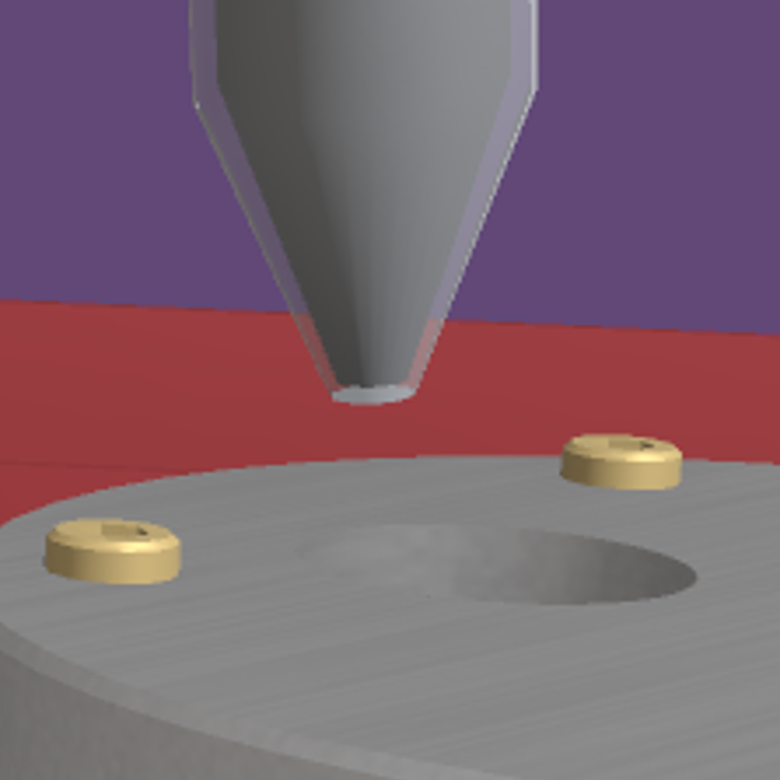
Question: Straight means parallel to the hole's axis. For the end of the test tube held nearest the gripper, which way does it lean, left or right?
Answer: left

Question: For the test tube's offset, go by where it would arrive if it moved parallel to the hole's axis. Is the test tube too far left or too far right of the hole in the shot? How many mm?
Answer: Left, 7 mm

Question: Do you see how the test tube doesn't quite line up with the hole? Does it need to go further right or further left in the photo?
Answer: It needs to go further right.

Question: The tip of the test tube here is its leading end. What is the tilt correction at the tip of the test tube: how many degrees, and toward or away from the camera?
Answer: 4° toward the camera

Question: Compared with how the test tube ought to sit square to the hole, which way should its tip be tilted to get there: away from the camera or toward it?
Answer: Toward it

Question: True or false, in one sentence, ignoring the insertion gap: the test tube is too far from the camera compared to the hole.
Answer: True, it is too far from the camera.

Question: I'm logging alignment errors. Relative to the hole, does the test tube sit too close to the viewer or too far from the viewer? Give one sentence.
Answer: It sits too far from the viewer.
